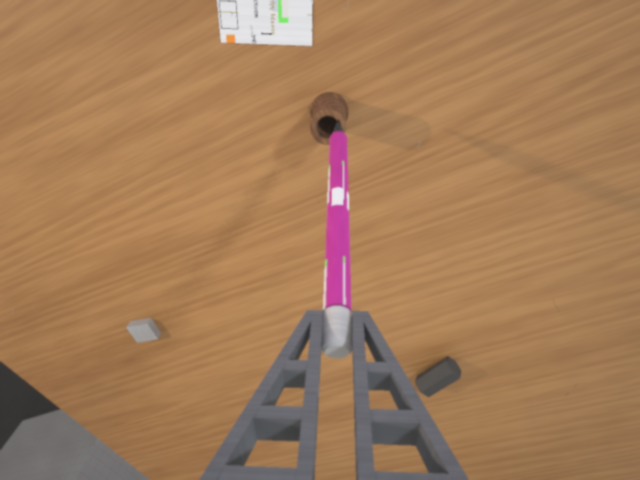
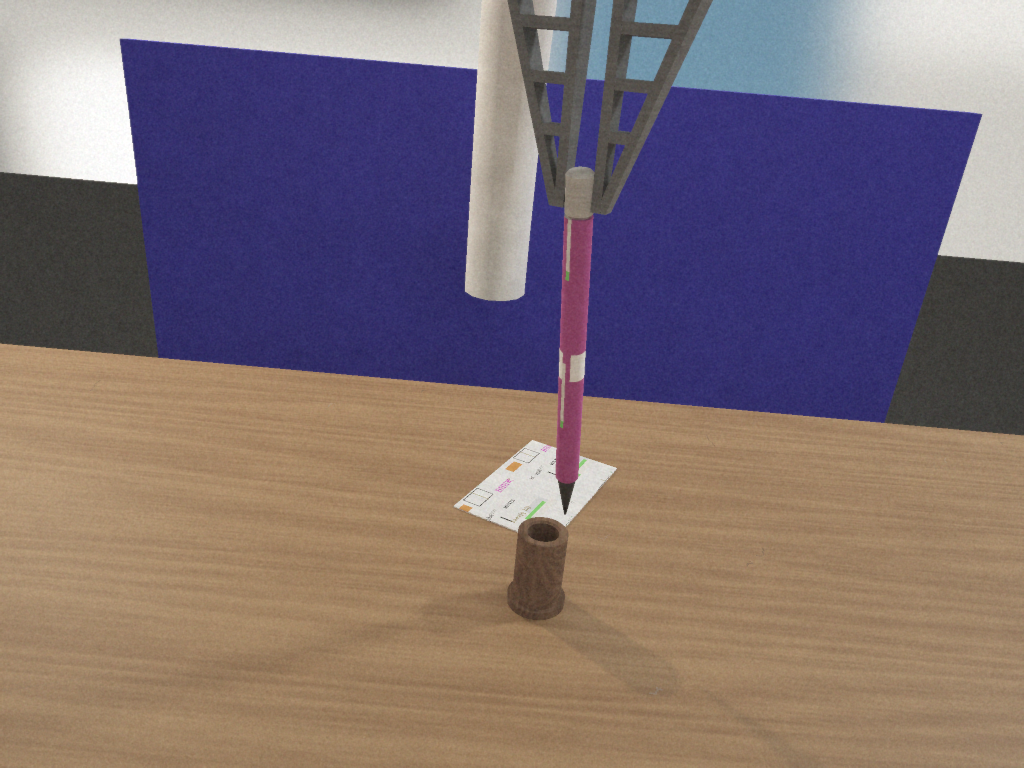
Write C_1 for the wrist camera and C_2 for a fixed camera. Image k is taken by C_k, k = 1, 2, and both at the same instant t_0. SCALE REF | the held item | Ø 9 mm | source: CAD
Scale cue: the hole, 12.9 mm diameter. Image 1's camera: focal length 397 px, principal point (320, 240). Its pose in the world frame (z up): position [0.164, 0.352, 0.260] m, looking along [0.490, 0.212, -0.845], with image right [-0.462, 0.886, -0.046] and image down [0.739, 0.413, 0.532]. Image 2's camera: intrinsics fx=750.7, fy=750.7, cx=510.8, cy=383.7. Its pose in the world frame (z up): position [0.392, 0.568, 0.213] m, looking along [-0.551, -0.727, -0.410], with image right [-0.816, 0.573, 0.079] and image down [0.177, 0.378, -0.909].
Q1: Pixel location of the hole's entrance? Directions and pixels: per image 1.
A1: (327, 127)

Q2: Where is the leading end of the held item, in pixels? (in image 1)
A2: (338, 120)

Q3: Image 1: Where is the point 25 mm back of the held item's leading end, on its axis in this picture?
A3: (338, 143)

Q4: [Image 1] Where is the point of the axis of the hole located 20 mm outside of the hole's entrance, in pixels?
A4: (326, 139)

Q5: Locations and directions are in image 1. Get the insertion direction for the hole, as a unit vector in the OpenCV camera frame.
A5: [0.05, -0.53, 0.85]

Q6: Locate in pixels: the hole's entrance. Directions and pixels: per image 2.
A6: (543, 530)

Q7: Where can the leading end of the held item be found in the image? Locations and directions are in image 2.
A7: (565, 514)

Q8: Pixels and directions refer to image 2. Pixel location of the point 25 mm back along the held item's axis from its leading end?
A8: (567, 467)

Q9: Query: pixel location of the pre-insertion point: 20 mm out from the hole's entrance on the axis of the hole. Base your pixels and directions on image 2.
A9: (548, 488)

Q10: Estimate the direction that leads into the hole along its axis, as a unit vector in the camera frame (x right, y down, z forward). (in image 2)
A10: [-0.08, 0.91, 0.41]

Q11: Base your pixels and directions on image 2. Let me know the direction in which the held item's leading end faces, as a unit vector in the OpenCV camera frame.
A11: [0.01, 0.82, 0.57]

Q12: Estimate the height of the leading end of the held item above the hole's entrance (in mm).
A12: 7

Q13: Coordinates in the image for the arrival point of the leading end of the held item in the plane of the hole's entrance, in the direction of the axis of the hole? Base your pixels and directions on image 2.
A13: (563, 528)

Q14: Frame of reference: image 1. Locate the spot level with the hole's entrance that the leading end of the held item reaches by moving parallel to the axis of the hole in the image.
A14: (338, 116)

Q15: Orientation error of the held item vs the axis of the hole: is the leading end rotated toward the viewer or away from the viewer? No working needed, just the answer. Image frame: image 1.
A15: toward

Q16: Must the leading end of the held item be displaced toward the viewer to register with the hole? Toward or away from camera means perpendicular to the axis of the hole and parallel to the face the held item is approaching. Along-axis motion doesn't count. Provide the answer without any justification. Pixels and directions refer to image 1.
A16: no

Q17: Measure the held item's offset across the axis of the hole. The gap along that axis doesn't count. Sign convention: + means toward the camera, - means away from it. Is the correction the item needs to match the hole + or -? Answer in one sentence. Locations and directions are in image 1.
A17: The correction is -.

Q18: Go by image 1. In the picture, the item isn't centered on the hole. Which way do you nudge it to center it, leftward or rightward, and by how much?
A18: Leftward, 6 mm

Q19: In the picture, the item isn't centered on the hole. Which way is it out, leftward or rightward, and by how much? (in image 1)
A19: Rightward, 6 mm

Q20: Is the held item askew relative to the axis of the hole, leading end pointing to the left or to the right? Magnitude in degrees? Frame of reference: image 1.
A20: 1° left
